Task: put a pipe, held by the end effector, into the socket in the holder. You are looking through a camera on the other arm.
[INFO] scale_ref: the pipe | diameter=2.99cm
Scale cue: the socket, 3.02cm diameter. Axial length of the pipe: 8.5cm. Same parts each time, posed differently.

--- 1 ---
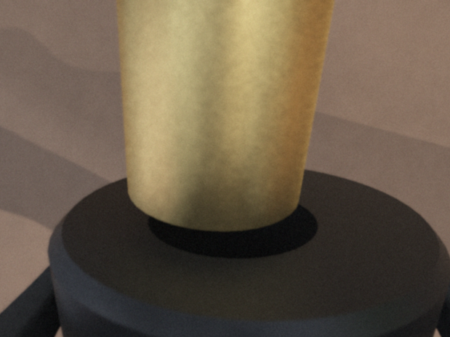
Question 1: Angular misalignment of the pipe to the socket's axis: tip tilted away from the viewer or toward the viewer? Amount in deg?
Away, 5.9°
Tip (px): (215, 187)

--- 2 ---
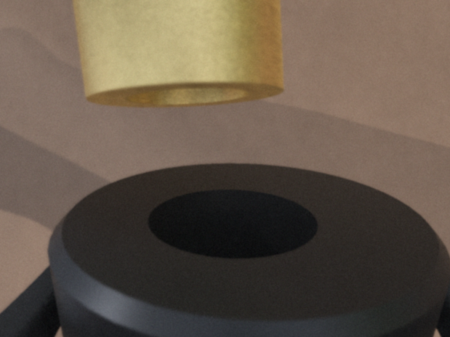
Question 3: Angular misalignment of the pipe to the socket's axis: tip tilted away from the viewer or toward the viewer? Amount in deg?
Toward, 12.8°
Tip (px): (188, 97)
